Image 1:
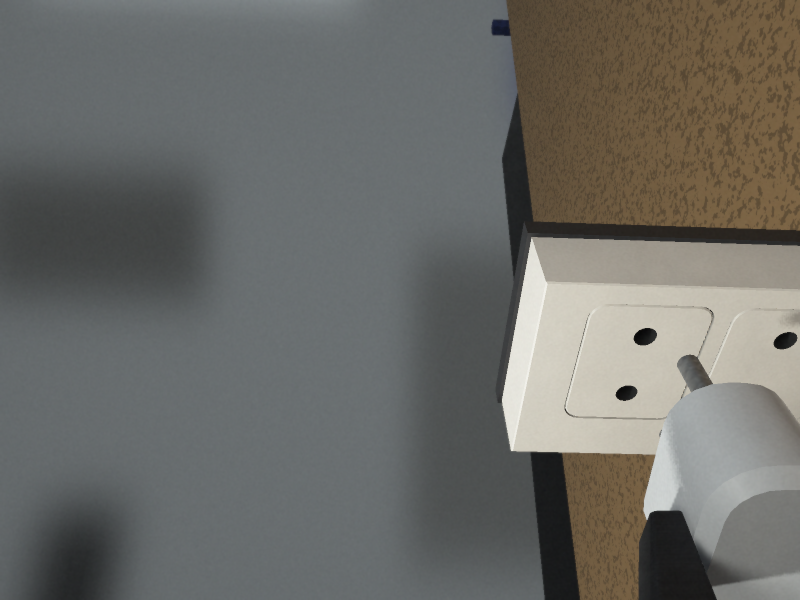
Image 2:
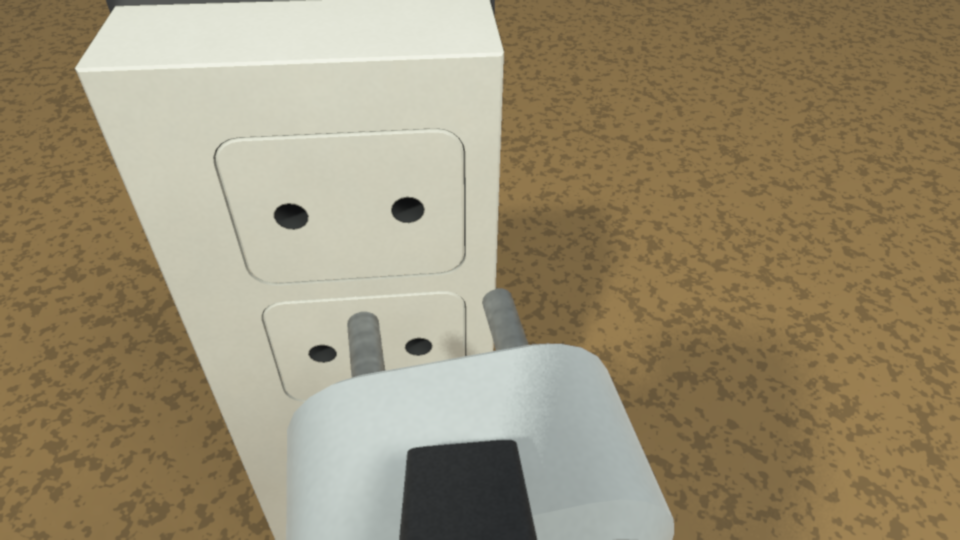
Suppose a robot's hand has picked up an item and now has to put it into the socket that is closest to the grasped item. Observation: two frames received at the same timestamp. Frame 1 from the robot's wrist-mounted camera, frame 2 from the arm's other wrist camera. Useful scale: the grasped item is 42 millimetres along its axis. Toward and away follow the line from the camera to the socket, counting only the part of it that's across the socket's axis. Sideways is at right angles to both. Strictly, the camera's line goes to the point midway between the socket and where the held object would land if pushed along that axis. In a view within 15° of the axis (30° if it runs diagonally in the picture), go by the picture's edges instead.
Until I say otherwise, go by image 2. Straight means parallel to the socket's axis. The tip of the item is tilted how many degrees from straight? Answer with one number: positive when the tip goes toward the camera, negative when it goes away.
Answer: -3°
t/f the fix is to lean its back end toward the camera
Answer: false
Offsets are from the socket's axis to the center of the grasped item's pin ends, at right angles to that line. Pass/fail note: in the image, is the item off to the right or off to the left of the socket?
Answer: Off to the right
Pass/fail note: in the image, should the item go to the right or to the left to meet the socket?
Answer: To the left
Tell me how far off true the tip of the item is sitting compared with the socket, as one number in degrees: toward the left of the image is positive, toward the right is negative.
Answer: 5°
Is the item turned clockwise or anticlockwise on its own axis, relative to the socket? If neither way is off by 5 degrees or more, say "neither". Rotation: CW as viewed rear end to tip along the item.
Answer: neither
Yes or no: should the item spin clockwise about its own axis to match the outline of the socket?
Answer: yes
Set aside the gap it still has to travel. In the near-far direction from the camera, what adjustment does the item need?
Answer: Move it farther from the camera.
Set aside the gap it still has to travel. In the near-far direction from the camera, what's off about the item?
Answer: It's too near the camera.
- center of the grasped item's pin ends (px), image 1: [677, 398]
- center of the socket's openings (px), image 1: [635, 365]
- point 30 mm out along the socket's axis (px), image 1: [676, 458]
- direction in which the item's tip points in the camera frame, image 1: [0.04, -0.51, 0.86]
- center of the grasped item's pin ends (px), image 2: [430, 309]
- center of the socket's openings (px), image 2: [350, 213]
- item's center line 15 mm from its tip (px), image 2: [447, 390]
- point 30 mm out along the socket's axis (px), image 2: [343, 353]
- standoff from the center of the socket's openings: 23.8 mm
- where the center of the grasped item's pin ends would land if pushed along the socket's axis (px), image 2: [422, 204]
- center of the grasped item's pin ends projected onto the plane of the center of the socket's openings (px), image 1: [643, 328]
